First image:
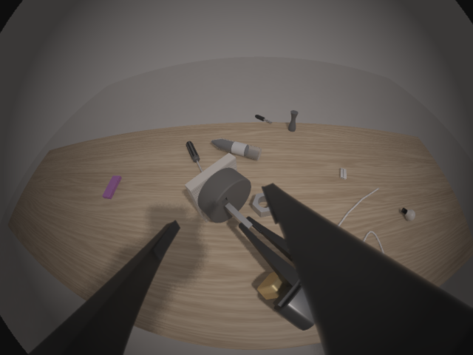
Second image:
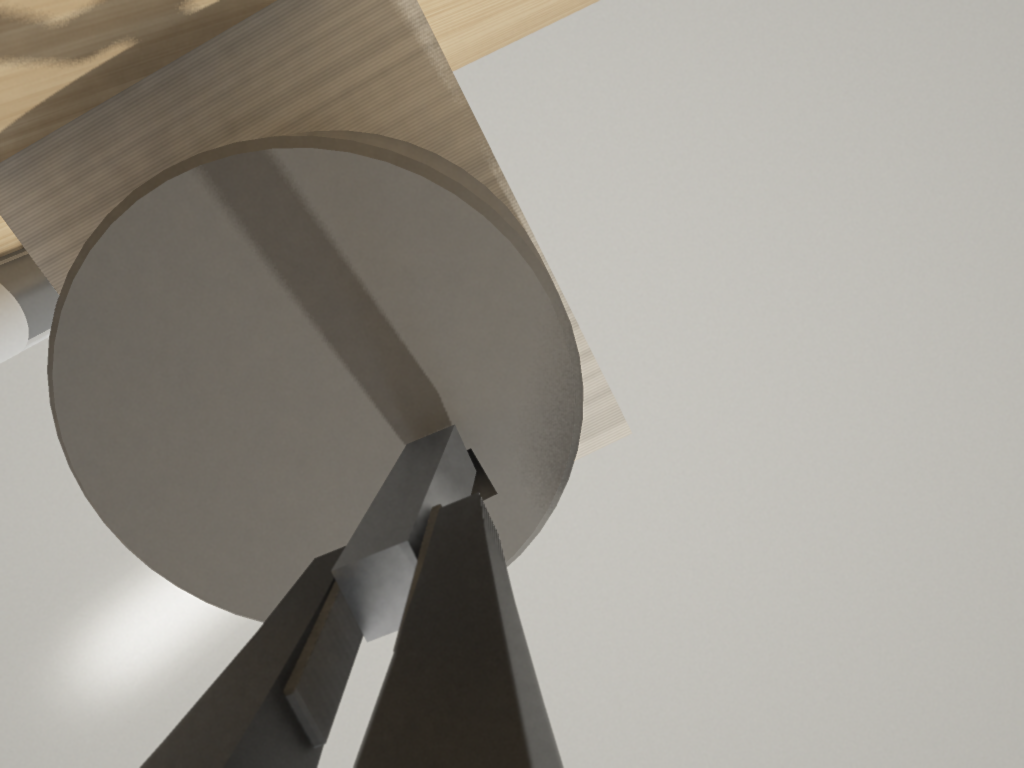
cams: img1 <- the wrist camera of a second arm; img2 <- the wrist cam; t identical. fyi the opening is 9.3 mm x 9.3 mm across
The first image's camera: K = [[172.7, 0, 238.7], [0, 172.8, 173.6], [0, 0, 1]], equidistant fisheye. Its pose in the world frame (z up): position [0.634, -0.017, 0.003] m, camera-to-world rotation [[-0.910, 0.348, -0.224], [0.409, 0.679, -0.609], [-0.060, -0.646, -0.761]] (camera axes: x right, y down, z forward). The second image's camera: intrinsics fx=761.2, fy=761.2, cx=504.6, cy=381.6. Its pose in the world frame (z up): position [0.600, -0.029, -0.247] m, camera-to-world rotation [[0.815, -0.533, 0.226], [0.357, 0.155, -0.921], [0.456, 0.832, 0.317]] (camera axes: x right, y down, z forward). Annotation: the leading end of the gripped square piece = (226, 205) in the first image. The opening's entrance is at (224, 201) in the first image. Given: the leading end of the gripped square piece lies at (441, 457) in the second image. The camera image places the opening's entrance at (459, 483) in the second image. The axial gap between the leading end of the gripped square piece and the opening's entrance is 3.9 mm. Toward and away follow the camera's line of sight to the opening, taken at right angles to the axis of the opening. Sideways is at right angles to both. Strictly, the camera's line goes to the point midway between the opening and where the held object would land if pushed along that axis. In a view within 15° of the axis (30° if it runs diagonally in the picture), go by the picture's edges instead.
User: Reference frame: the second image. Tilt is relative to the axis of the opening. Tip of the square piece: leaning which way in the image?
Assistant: Right
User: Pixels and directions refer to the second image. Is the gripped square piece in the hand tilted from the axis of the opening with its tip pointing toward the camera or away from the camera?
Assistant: away
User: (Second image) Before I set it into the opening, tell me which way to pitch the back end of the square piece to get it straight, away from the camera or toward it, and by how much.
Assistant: Away from the camera by 8°
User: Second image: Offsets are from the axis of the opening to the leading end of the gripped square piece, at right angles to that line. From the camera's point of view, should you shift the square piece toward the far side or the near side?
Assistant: The far side
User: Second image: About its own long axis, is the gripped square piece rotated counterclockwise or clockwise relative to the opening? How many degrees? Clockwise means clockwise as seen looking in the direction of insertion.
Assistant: clockwise, 4°
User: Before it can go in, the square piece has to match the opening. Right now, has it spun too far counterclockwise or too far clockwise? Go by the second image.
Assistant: clockwise
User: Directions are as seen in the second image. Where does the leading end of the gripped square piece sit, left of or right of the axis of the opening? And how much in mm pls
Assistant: left, 3 mm
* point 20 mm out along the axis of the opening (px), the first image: (234, 209)
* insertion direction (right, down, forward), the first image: [-0.71, -0.51, 0.49]
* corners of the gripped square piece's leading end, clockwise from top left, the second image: (406, 444), (454, 424), (476, 471), (428, 490)
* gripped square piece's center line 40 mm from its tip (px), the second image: (395, 571)
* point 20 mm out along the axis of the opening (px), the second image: (457, 550)
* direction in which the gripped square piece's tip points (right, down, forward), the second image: [0.04, -0.19, 0.98]
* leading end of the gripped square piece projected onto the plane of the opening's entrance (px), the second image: (442, 447)
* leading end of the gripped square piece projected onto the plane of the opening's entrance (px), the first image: (224, 203)
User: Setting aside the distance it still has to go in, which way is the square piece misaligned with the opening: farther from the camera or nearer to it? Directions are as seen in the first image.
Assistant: Farther
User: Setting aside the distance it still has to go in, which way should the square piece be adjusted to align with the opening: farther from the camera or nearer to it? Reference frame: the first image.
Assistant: Nearer
